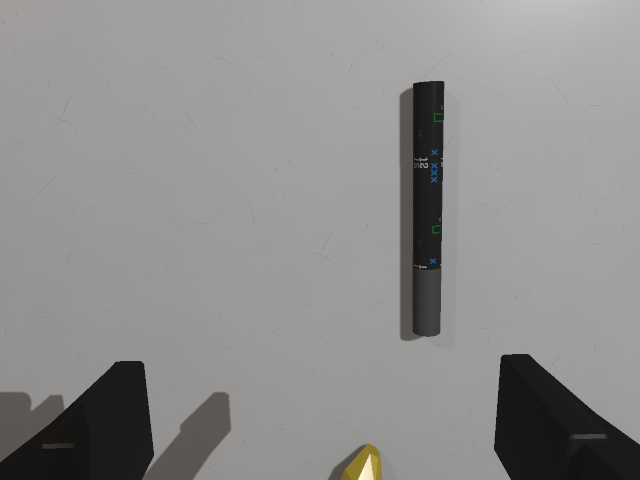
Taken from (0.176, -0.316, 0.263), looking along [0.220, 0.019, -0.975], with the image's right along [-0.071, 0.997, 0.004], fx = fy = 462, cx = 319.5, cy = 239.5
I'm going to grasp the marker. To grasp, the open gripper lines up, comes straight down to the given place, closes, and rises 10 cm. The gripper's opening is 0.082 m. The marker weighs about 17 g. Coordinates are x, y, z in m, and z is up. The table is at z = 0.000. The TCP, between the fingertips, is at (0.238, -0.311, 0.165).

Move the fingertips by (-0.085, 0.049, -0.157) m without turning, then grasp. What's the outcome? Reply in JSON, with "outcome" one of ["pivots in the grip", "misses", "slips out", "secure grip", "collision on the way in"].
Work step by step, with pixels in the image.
Open fingertips: (347, 101) and (501, 98)
Their height above the table: 0.008 m
Way in: clear.
The fingers overlap it by 0.008 m from their tips.
Width at the pads: 0.016 m
Once gripped, the pads press on it about 5° from head-on.
Weight: about 17 g
Center of mass: (427, 214), 0.062 m horizontally from the middle of where it's gripped
The pads can hold that.
Answer: {"outcome": "secure grip"}

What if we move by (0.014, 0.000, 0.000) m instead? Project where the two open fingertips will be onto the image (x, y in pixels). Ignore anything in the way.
(150, 461) and (487, 455)

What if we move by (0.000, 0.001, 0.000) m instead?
(152, 409) and (499, 403)

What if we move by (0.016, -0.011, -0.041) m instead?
(161, 378) and (409, 373)
